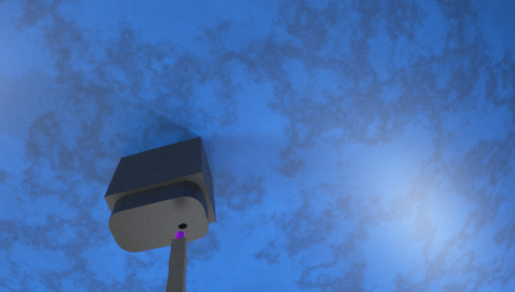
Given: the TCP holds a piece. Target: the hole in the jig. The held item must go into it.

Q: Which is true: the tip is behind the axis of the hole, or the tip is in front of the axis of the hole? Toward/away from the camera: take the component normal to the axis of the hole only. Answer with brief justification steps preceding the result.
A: Tip at (180, 233), hole at (182, 226)
Gap along the axis ≈ 12.7 mm
Pushed straight in, it lands at (181, 219)
Its miss has a component of 6.8 px toward the viewer
Scale that way ≈ 1.48 px/mm
Offset = 6.8 / 1.48 = 4.6 mm
=> in front

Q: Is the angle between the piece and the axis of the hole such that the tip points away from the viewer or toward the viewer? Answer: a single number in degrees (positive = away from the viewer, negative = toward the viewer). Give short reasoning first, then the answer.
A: If it were straight, the piece would be seen about 37° from end-on
It's seen about 37° from end-on
Its rear end leans 37 - 37 = 0°
=> 0

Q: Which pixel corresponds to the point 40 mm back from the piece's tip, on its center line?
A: (175, 289)

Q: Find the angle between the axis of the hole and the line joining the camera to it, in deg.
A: 36 degrees

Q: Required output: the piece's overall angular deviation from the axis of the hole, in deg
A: 0 degrees
